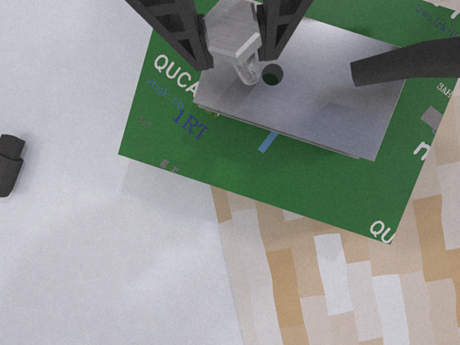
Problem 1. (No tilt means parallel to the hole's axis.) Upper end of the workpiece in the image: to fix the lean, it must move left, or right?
right

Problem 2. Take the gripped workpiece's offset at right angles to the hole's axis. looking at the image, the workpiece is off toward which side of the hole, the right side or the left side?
the left side

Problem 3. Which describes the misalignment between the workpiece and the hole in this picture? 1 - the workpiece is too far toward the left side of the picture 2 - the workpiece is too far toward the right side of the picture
1

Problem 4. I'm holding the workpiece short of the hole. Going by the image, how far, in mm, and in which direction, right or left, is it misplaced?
10.9 mm, left
